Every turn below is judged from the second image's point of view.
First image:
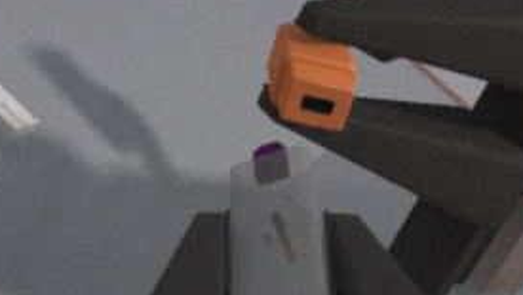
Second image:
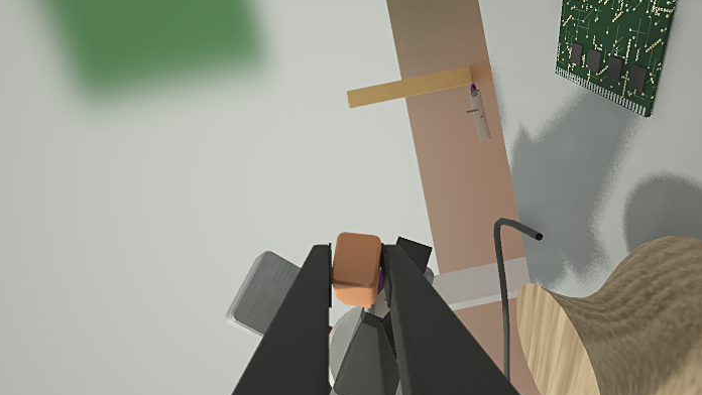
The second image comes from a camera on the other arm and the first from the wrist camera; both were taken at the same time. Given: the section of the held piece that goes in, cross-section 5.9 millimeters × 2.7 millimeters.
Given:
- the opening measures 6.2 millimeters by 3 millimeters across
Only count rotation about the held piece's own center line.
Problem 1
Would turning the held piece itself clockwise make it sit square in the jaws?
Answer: no

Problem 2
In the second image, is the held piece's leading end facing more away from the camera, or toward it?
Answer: toward

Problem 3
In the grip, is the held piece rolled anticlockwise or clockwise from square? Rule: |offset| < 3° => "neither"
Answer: clockwise
